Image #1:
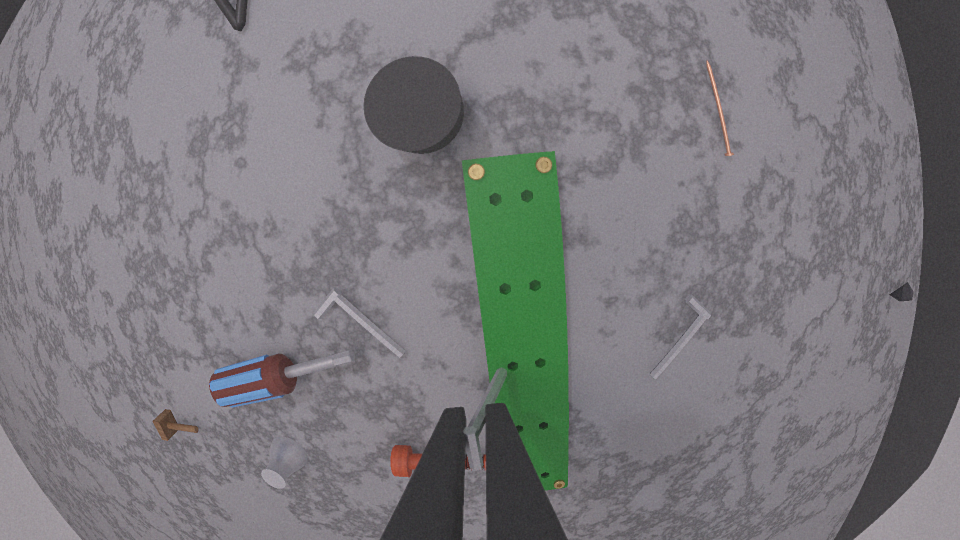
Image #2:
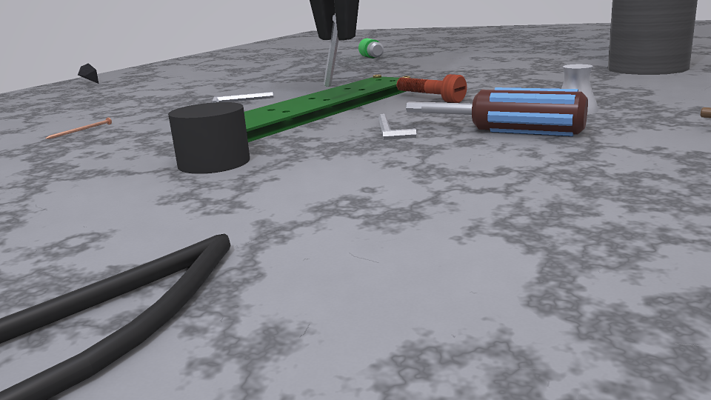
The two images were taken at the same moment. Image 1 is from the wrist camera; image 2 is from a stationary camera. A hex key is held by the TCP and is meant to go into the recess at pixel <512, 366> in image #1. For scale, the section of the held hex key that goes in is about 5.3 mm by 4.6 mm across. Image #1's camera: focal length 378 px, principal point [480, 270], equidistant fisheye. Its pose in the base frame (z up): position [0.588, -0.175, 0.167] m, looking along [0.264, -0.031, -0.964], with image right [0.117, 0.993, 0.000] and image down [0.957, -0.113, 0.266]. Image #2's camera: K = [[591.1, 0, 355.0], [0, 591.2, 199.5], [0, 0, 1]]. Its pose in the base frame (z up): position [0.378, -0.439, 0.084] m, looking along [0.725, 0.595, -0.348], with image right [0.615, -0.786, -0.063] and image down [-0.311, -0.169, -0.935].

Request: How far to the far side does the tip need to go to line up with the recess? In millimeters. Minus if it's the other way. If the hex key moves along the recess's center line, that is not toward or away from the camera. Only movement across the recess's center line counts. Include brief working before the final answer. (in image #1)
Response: Image #1: tip at [502, 371], recess at [512, 366]
Image #2: tip at [327, 85], recess at [326, 99]
Let g be the gap along the axis, d the offset away from image #1's camera, and s the offset to the right in image #1
s ≈ -5.3 mm
In image #1 it looks 1.7 mm out along the axis: 0.51 g + 0.86 d + 0.02 s = 1.7
In image #2 it looks 9.5 mm out along the axis: 0.98 g + 0.14 d + 0.12 s = 9.5
Solving: g = 11.0 mm, d = -4.4 mm
Answer: 4.4

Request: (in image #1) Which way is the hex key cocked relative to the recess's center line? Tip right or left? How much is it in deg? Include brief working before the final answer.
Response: Tip at [502, 371]
30 mm back along its center line: [483, 411]
If it were straight, that would be at [506, 411]
The difference has a component of 23.1 px left
At about 2.59 px/mm, that's 23.1 / 2.59 = 8.9 mm
Its tail end leans asin(8.9 / 30) = 17° that way, so its tip points right
Answer: Right, 17 degrees
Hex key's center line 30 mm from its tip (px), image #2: [334, 41]
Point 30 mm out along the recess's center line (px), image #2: [322, 55]
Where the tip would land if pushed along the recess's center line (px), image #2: [328, 101]
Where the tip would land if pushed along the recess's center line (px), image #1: [500, 360]
